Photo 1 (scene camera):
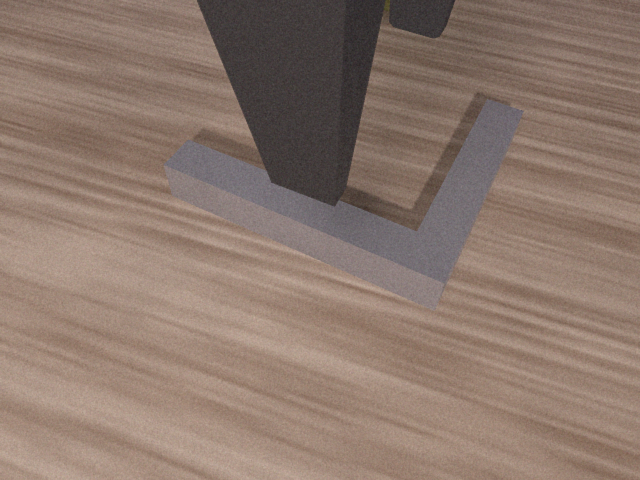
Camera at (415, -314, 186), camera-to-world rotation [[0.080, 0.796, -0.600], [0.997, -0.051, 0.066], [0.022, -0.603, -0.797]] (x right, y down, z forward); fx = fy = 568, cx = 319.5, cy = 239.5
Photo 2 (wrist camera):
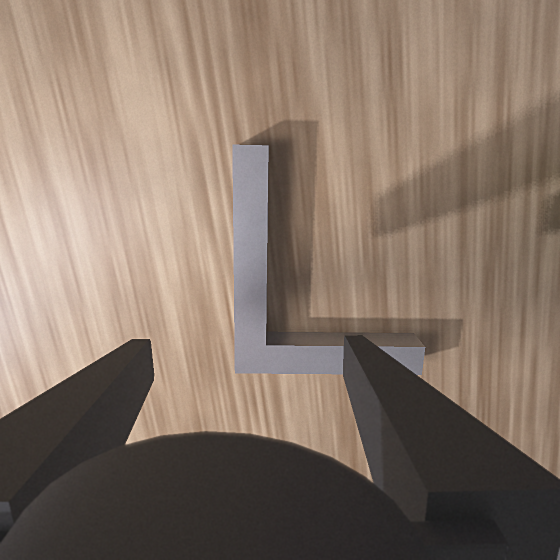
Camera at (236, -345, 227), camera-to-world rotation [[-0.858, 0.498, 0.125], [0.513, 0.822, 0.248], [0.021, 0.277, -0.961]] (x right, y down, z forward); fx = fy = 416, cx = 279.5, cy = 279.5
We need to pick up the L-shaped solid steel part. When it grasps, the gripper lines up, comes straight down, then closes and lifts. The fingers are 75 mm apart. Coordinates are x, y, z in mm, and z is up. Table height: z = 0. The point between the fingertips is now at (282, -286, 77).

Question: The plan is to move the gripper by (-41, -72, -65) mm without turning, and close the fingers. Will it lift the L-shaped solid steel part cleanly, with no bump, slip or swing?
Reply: No
